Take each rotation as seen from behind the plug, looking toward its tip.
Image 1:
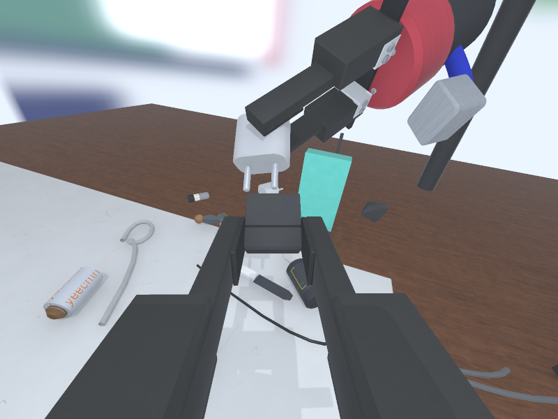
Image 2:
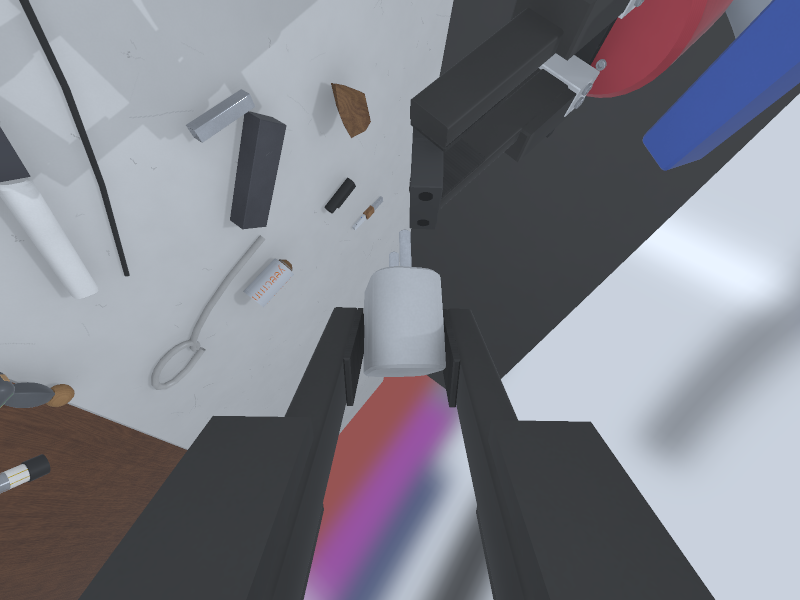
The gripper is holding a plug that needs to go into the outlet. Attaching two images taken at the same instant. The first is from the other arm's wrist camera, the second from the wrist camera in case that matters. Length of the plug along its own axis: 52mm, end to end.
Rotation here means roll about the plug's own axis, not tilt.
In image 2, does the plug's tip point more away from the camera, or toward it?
Away

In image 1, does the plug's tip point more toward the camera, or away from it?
Toward

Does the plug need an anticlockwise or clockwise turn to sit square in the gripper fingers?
Anticlockwise

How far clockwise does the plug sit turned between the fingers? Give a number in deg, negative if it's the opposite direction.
14
